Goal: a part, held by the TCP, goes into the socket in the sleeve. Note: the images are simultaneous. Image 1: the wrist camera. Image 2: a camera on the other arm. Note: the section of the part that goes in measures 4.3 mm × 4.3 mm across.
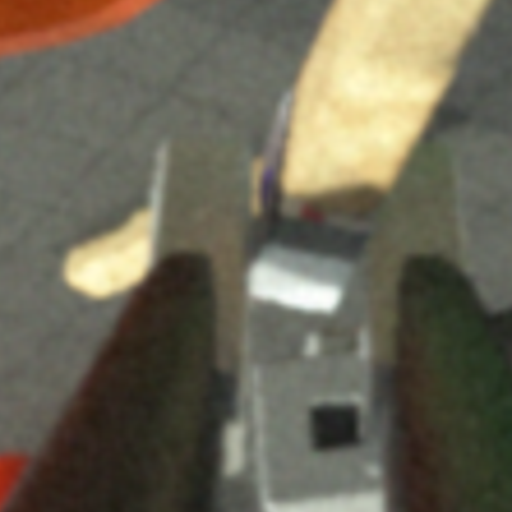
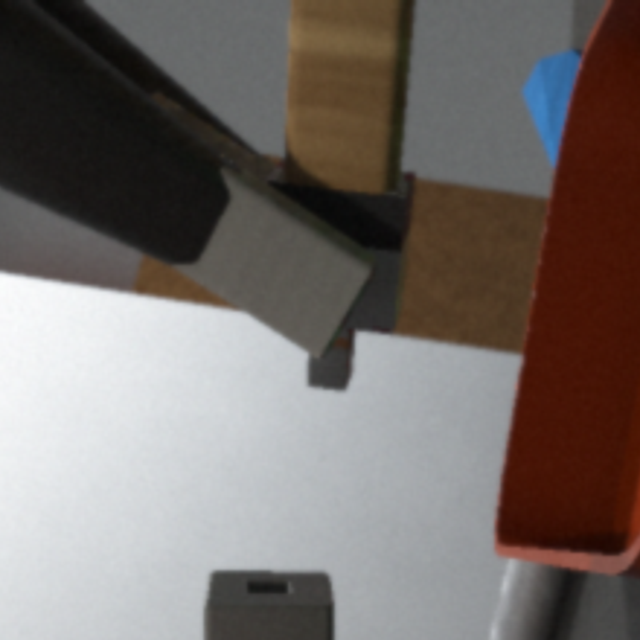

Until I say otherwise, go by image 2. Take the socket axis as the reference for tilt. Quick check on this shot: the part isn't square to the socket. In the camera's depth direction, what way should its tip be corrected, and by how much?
Toward the camera, 20°
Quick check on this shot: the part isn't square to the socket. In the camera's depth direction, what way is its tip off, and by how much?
Away from the camera, 20°
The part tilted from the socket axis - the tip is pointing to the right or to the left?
Left
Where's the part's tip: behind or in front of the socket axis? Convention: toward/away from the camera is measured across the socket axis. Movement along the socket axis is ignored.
Behind
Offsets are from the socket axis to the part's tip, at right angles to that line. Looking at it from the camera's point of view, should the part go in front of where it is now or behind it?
front
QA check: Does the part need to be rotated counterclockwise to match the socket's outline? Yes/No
Yes
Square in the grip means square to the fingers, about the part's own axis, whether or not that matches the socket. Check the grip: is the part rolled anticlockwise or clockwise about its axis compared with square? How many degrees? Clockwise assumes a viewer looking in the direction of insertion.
6° clockwise
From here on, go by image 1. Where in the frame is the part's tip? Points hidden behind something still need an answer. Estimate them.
(276, 266)
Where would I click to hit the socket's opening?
(335, 424)
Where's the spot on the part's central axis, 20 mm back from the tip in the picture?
(336, 147)
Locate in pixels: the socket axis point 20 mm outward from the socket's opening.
(309, 346)
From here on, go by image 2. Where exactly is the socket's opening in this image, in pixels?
(269, 587)
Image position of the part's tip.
(329, 380)
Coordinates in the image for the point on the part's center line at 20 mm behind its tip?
(342, 183)
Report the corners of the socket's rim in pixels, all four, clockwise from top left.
(249, 581), (289, 581), (290, 593), (248, 592)
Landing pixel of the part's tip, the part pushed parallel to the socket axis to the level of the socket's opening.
(325, 582)
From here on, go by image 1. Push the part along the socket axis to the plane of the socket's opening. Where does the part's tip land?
(309, 360)
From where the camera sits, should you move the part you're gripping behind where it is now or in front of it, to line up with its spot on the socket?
In front
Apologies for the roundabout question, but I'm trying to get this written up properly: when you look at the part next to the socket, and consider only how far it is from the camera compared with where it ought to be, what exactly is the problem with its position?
It's too far from the camera
